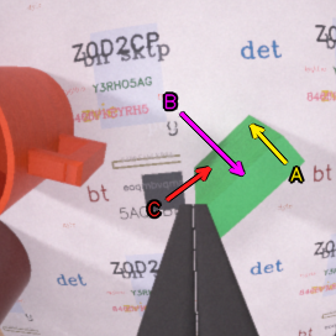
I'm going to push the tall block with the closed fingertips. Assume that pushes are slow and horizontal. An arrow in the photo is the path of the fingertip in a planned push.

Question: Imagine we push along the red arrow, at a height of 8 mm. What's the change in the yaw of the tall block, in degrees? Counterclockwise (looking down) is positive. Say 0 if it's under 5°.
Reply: 0
